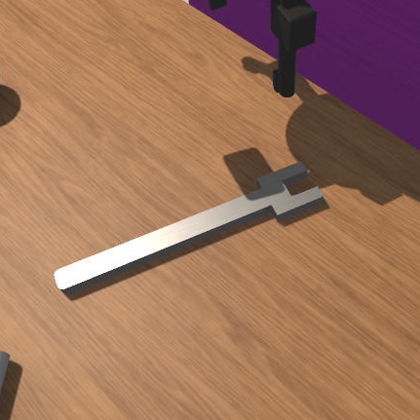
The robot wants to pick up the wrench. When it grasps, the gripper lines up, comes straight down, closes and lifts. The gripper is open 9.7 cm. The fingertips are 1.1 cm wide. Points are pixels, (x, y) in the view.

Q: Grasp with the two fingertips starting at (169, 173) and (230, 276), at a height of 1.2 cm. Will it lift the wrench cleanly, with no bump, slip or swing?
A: No
